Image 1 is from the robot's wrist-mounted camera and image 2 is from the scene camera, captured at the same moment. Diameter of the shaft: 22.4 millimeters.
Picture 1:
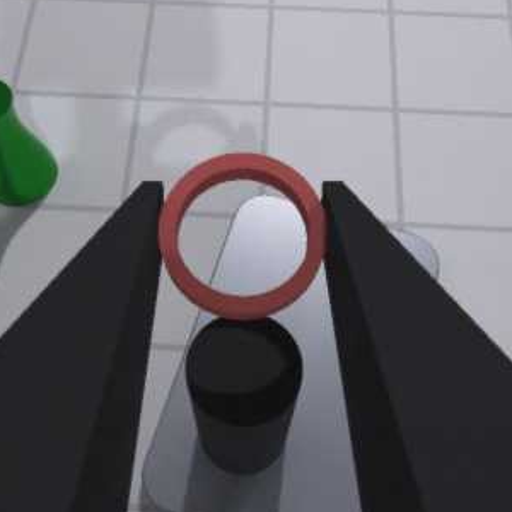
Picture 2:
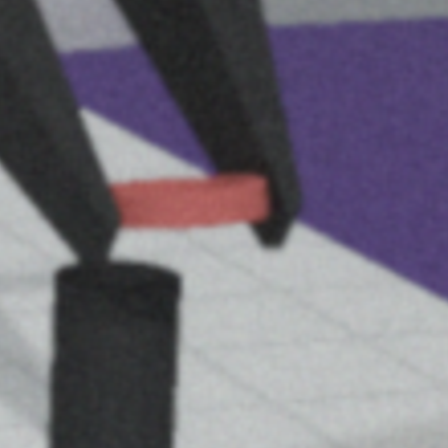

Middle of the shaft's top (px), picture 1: (244, 367)
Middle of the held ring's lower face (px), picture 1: (242, 239)
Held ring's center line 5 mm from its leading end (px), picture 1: (242, 231)
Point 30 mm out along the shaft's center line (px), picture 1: (245, 310)
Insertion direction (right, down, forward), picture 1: [0.00, 0.46, 0.89]
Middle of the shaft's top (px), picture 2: (117, 274)
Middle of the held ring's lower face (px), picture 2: (175, 220)
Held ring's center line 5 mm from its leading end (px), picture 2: (174, 190)
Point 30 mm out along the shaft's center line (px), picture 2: (124, 104)
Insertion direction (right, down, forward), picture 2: [-0.01, 0.95, 0.30]
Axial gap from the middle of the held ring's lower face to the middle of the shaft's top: 14 mm
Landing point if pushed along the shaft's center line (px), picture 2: (171, 303)
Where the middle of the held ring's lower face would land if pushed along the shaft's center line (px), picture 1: (242, 271)

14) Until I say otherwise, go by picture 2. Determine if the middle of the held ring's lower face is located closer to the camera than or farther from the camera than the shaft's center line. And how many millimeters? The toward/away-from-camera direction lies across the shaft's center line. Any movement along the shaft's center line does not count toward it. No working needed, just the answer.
Closer, 18 mm

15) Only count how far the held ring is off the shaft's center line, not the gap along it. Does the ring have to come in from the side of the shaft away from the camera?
No

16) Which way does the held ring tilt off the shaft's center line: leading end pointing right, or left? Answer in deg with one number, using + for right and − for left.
5

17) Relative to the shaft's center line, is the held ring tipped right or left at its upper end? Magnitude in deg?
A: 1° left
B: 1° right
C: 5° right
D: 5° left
D

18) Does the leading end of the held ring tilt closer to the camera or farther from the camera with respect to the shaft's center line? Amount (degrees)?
Closer, 8°

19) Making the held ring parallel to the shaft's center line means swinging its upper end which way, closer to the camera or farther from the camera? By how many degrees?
Closer, 8°
